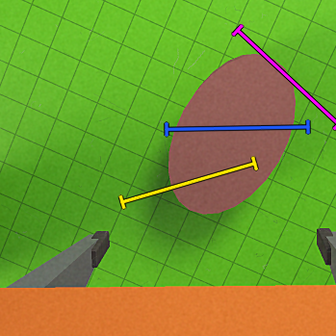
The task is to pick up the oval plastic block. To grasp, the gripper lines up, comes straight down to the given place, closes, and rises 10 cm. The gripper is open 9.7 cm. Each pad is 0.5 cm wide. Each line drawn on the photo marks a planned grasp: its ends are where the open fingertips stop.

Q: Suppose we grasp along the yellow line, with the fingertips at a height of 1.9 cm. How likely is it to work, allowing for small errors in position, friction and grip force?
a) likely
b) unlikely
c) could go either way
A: b
